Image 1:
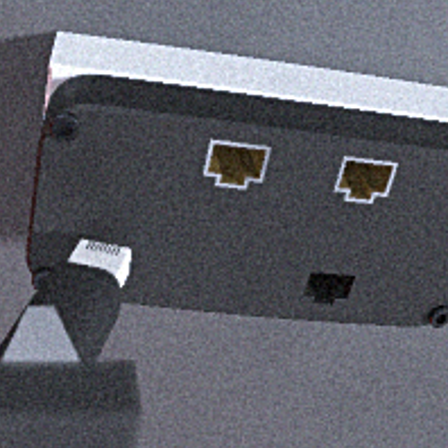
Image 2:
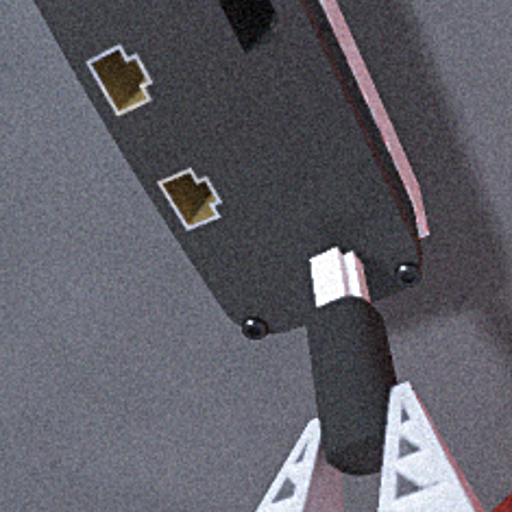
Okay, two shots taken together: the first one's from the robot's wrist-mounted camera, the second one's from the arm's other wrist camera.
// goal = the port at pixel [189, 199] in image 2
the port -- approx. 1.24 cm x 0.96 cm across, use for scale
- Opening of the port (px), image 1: [237, 161]
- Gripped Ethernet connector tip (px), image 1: [105, 255]
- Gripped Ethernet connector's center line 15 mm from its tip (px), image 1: [85, 291]
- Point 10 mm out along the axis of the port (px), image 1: [243, 182]
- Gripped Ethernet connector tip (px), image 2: [335, 266]
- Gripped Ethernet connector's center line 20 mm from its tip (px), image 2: [348, 337]
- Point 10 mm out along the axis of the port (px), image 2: [181, 223]
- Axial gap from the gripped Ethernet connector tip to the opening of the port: 6.3 mm
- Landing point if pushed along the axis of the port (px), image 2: [335, 250]
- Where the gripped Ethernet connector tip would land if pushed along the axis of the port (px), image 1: [106, 240]
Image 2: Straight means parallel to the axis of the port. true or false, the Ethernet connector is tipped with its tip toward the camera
true
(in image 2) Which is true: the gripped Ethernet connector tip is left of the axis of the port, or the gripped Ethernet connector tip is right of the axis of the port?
Right
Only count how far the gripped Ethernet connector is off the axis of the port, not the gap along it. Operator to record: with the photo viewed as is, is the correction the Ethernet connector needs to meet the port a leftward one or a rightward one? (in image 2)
Leftward
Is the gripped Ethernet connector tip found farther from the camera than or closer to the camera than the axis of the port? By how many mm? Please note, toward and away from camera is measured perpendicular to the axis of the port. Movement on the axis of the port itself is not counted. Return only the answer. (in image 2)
7.5 mm farther
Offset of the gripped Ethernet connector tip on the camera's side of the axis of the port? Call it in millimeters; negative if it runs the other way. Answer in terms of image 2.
-7.5
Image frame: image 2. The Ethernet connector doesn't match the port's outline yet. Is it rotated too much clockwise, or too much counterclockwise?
It's rotated too much counterclockwise.
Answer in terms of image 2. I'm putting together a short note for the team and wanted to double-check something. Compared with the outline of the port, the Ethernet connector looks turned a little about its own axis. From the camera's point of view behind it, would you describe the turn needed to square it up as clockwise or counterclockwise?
Clockwise
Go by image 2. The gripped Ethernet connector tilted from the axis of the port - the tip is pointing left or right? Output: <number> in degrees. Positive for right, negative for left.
-9
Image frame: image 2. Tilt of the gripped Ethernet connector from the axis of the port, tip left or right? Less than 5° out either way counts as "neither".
Left
